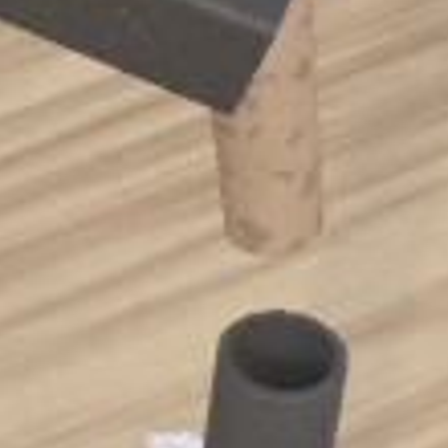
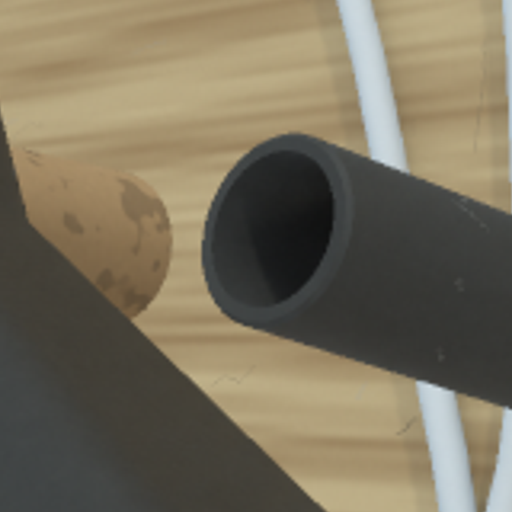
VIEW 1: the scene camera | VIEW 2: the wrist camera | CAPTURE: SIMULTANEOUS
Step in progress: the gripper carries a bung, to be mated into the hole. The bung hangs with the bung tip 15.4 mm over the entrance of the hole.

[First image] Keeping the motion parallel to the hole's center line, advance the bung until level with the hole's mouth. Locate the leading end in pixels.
(259, 324)

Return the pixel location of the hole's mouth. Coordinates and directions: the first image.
(283, 353)

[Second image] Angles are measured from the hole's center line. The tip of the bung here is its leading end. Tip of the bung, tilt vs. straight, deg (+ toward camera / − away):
-9°

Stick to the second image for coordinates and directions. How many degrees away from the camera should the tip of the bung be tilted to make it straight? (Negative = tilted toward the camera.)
-9°

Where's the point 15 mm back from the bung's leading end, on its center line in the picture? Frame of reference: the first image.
(265, 116)

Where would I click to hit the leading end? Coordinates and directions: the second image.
(110, 248)

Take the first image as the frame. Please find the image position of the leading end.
(274, 223)

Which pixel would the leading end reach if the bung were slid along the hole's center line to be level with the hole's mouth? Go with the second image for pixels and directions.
(258, 297)

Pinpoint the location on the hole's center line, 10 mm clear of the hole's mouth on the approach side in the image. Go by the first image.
(293, 288)

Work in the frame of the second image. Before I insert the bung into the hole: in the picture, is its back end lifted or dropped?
Dropped

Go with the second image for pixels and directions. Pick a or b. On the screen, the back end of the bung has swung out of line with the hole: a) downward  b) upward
a

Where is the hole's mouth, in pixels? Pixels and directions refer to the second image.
(271, 228)

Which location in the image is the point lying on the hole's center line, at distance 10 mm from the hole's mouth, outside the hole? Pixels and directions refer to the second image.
(177, 195)

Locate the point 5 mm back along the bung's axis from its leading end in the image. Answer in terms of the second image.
(64, 241)
